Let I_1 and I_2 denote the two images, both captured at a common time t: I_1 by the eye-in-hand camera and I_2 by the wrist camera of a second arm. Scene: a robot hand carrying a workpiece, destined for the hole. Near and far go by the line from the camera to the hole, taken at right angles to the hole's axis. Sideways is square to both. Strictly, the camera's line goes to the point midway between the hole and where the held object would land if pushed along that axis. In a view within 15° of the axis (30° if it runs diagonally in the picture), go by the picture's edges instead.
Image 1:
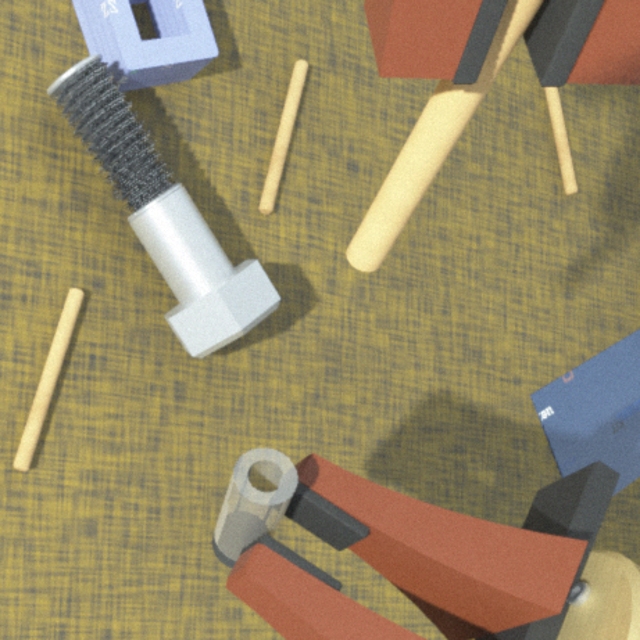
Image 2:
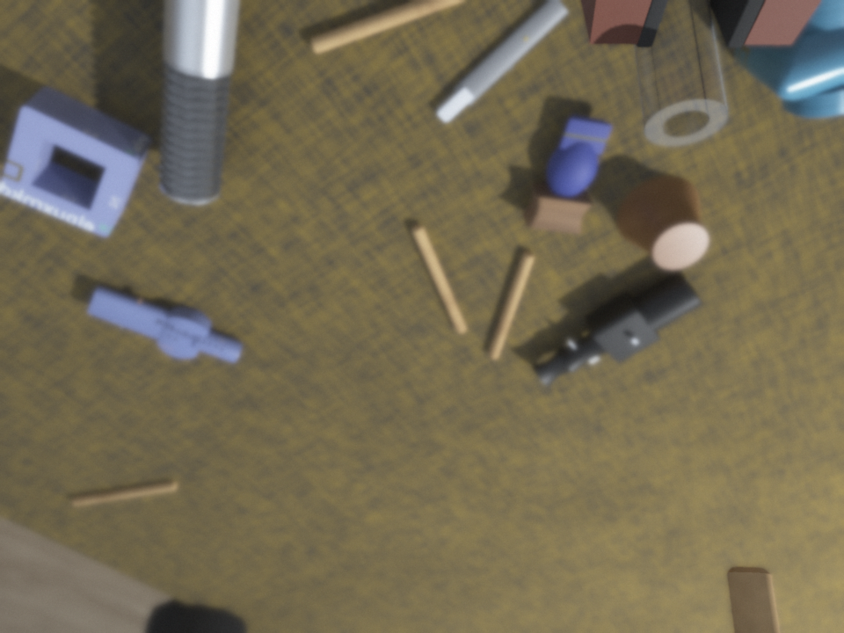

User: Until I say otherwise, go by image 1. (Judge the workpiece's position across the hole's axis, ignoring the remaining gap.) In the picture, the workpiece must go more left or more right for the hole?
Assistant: More left

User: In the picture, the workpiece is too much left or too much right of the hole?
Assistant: Too much right

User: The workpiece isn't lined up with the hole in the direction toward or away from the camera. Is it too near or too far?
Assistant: Too far

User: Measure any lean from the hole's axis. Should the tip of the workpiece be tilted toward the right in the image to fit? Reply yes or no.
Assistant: yes

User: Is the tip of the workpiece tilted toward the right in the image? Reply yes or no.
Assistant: no
